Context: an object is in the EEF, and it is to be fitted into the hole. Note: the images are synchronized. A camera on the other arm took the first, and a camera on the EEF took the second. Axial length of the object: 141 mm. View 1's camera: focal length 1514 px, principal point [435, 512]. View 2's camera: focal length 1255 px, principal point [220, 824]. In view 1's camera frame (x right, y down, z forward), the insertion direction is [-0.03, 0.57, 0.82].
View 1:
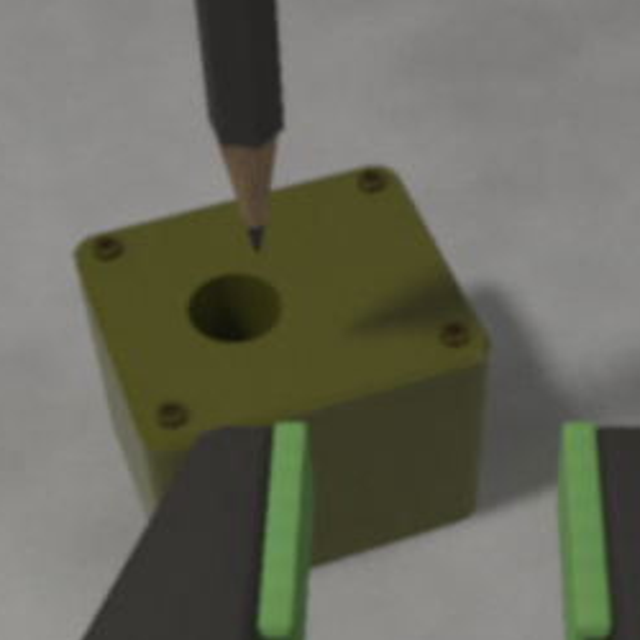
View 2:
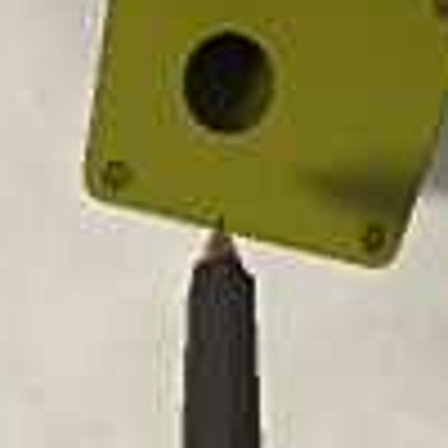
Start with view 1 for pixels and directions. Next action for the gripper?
Move the object 0.0043 m left and 0.0114 m farther from the camera. Then slide it straight in.
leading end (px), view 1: [257, 249]
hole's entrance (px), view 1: [234, 307]
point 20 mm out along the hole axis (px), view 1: [224, 215]
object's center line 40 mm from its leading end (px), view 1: [236, 12]
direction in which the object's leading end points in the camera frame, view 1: [-0.03, 0.57, 0.82]
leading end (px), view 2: [220, 221]
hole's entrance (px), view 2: [228, 84]
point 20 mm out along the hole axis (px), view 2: [229, 128]
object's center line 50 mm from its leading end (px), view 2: [220, 381]
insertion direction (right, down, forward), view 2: [0.00, -0.73, 0.68]
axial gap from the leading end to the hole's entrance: 0.0238 m
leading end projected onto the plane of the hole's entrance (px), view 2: [220, 164]
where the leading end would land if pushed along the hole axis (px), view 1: [267, 359]
